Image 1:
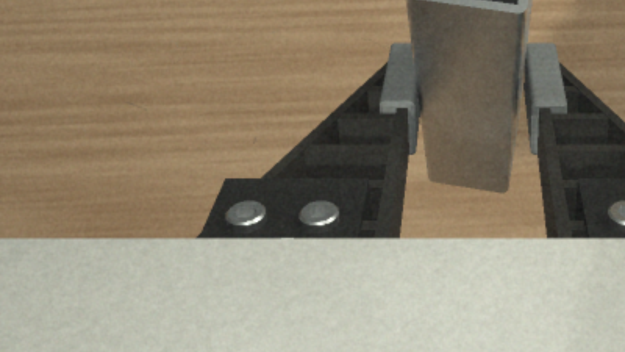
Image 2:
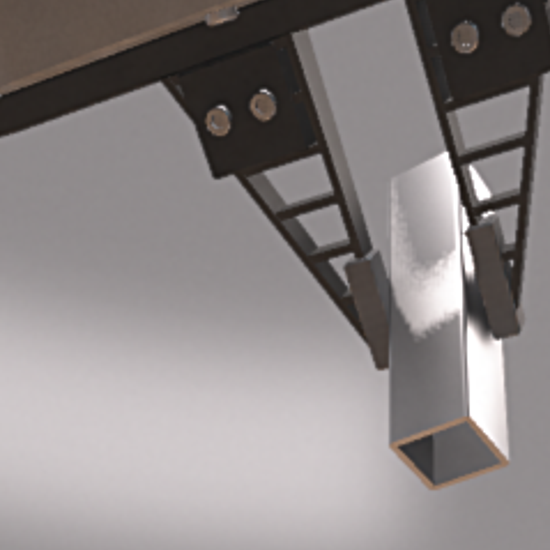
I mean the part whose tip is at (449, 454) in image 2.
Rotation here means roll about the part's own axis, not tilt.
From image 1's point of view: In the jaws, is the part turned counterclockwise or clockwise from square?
Clockwise

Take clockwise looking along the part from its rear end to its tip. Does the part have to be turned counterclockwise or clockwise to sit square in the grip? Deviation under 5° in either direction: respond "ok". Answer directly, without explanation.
Counterclockwise

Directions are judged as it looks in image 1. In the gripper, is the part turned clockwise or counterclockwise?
Clockwise

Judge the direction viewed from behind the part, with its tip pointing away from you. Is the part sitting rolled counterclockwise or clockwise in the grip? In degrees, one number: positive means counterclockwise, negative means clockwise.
-9.6
